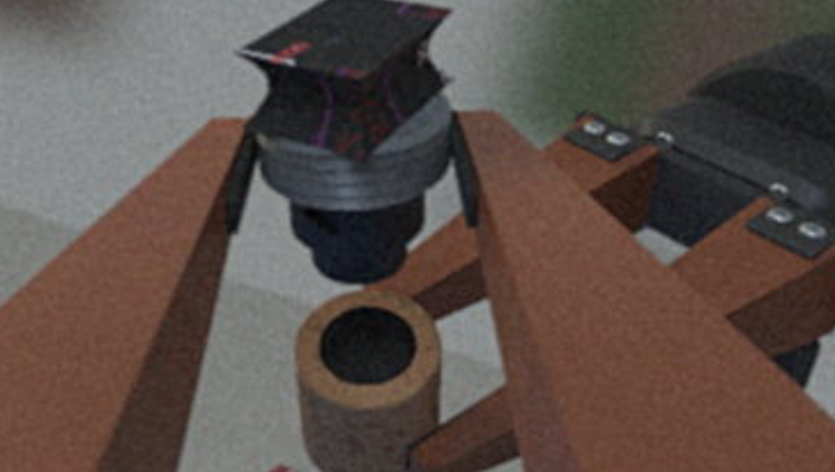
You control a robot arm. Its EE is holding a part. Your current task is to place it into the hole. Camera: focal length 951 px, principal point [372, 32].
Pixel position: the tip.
[359, 257]
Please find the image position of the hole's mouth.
[367, 344]
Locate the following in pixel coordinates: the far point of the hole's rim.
[366, 306]
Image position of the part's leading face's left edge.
[313, 259]
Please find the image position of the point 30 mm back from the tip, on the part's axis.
[351, 89]
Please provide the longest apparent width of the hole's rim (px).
99 px
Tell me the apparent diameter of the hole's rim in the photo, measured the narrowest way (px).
79 px
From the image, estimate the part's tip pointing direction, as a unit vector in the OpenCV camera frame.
[0.03, 0.93, 0.37]
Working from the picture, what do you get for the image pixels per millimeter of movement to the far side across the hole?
4.5
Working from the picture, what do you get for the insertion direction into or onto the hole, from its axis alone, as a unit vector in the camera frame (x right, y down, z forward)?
[0.02, 0.85, 0.53]
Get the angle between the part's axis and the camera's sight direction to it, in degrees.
54.8 deg
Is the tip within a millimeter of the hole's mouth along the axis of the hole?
no
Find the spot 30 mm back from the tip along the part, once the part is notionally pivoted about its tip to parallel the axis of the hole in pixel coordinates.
[353, 107]
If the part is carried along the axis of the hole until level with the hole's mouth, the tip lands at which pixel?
[364, 366]
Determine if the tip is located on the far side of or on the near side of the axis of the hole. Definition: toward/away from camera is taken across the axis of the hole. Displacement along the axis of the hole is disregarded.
near side
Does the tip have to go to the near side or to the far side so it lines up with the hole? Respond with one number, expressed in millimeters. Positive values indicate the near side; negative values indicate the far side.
-4.7
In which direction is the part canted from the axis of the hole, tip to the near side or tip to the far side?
near side
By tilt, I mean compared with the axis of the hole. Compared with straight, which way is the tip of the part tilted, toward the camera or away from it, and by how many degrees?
Toward the camera, 10.0°
